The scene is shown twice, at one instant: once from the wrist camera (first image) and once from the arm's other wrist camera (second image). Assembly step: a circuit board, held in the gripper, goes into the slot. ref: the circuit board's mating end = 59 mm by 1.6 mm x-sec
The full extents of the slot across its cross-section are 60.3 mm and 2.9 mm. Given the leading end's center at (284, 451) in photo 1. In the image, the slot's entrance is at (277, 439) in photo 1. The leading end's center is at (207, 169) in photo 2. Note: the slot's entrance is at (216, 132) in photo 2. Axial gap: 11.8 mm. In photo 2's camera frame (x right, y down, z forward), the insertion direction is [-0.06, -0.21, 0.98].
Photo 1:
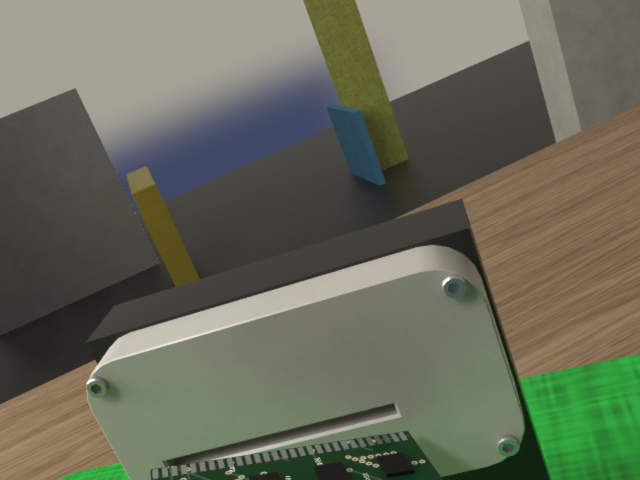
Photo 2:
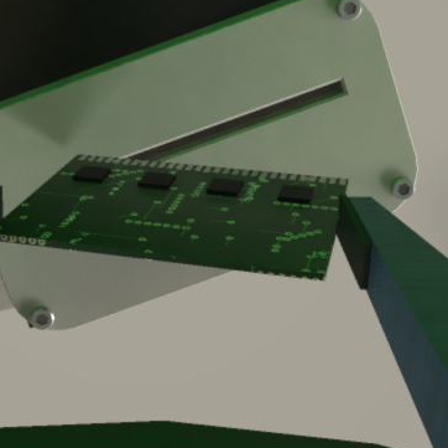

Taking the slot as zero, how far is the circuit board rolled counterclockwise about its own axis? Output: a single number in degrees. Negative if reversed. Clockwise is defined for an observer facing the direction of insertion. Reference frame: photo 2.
-20

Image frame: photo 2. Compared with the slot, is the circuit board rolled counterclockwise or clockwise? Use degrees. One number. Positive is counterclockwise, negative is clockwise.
-20

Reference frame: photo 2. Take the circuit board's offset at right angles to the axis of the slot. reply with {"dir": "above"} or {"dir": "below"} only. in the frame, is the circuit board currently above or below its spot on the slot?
{"dir": "below"}

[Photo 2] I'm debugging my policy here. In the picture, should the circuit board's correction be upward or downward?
Upward

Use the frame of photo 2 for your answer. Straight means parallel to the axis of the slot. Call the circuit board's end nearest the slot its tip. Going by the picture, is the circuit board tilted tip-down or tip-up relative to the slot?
tip-up

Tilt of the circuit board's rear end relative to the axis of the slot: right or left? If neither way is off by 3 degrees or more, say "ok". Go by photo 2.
left

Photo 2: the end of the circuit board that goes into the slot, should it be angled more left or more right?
left

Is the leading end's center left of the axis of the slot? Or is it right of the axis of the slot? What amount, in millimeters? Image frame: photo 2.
3.5 mm left

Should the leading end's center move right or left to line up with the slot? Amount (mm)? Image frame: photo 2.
3.5 mm right
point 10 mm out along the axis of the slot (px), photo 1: (271, 466)
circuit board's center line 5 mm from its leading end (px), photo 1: (289, 463)
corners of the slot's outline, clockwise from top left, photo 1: (165, 462), (394, 405), (397, 415), (170, 471)
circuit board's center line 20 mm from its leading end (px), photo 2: (185, 201)
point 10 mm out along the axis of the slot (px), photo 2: (223, 140)
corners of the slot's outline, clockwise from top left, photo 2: (89, 171), (341, 80), (344, 92), (93, 183)
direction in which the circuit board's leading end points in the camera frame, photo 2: [0.29, -0.31, 0.91]
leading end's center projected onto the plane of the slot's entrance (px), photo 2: (200, 158)
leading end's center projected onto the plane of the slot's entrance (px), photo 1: (291, 420)

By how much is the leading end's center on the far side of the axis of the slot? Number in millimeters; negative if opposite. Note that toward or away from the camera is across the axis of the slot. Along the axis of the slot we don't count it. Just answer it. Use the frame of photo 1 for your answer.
-6.6

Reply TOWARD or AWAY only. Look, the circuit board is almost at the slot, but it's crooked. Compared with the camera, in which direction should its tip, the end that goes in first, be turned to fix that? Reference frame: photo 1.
TOWARD

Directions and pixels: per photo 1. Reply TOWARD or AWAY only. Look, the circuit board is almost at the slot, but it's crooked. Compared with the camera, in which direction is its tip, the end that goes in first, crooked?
AWAY
